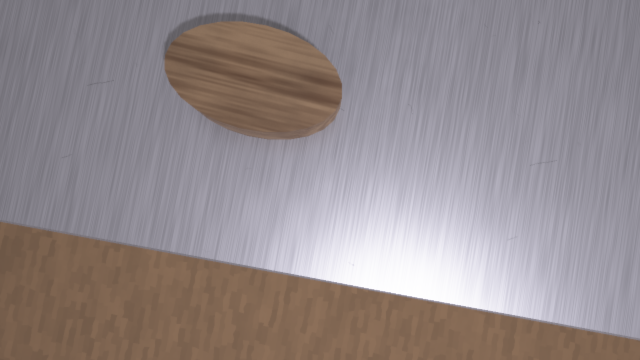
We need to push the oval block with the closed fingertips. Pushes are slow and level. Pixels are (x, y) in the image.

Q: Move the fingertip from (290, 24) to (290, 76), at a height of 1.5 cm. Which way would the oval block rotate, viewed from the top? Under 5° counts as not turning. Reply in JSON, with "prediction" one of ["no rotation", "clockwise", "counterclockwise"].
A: {"prediction": "clockwise"}
